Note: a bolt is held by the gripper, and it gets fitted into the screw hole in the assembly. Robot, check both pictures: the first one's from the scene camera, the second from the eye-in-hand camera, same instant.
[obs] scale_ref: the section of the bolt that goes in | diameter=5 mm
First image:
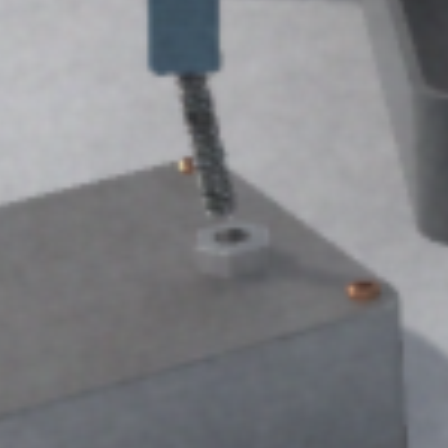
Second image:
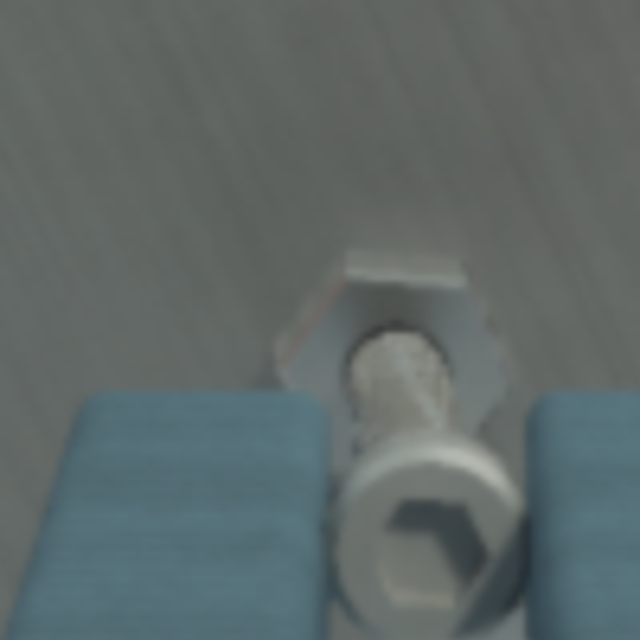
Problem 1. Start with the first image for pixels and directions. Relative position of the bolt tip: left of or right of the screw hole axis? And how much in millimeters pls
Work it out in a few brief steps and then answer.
Leading end at (222, 212), screw hole at (231, 236)
Gap along the axis ≈ 3.9 mm
Pushed straight in, it lands at (223, 237)
Its miss has a component of 7.4 px left
Scale that way ≈ 6.72 px/mm
Offset = 7.4 / 6.72 = 1.1 mm
Answer: left, 1.1 mm
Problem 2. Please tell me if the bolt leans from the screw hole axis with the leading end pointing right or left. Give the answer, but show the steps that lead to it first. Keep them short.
Leading end at (222, 212)
20 mm back along its center line: (193, 89)
If it were straight, that would be at (213, 87)
The difference has a component of 19.6 px left
At about 6.85 px/mm, that's 19.6 / 6.85 = 2.9 mm
Its back end leans asin(2.9 / 20) = 8° that way, so its leading end points right
Answer: right
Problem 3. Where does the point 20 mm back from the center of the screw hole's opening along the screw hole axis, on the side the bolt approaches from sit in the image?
(222, 111)
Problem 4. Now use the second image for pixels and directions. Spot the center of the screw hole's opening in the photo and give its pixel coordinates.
(396, 377)
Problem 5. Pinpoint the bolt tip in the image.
(397, 380)
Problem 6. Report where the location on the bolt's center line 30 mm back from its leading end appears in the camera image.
(421, 509)
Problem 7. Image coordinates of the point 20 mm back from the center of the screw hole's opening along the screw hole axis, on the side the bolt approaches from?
(409, 517)
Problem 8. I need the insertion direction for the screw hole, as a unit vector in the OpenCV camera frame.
[-0.04, -0.20, 0.98]
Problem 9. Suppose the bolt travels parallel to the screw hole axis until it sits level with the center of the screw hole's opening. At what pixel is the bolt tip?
(394, 356)
